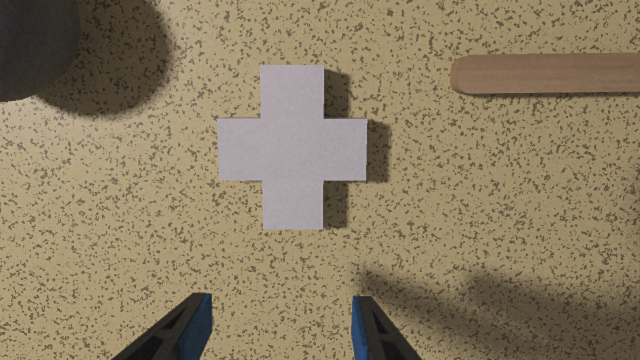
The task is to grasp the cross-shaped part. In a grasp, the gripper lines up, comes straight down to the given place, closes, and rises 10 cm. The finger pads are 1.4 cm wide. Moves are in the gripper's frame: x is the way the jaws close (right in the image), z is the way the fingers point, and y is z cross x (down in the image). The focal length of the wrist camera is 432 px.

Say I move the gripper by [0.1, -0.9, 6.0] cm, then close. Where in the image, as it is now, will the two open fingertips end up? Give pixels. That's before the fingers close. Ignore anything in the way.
[244, 234] and [344, 236]

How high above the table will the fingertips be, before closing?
2.2 cm

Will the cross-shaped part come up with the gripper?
No
